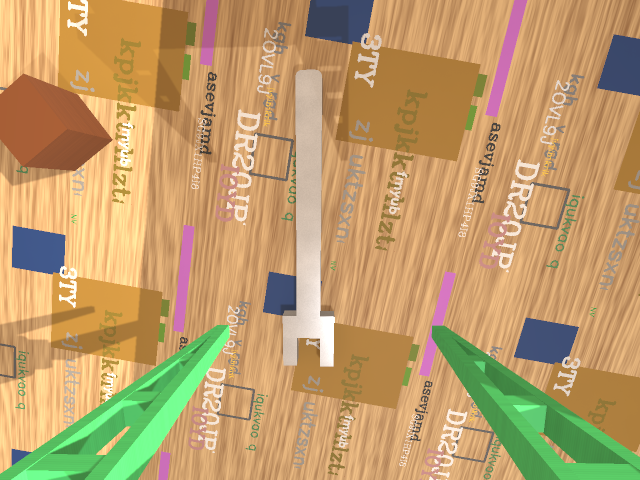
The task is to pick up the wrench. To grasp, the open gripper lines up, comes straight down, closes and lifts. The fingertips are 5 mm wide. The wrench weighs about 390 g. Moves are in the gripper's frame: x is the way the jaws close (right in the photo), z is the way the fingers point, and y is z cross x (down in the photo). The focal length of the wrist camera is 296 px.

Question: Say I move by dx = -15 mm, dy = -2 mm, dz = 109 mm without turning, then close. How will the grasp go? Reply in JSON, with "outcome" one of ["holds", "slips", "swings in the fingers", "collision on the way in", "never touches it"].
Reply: {"outcome": "never touches it"}

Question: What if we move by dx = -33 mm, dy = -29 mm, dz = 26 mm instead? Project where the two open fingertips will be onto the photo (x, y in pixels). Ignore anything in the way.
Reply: (171, 244) and (340, 243)

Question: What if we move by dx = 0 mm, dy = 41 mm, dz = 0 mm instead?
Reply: (235, 424) and (426, 427)

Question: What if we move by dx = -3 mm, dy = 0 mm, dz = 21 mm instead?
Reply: (239, 308) and (409, 309)

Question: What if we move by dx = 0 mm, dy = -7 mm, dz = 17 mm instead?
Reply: (241, 297) and (419, 297)
